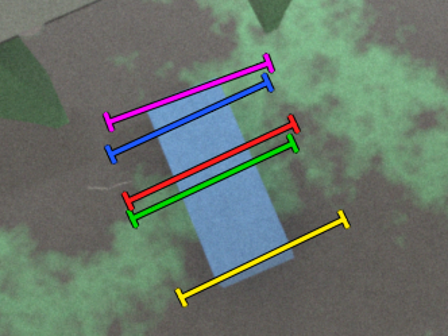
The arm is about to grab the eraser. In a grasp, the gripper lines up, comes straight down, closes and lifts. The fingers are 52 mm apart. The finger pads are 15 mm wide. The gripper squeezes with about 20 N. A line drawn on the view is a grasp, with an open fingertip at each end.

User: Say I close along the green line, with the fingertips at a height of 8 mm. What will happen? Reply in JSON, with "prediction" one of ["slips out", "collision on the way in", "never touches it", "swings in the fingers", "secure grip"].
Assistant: {"prediction": "secure grip"}
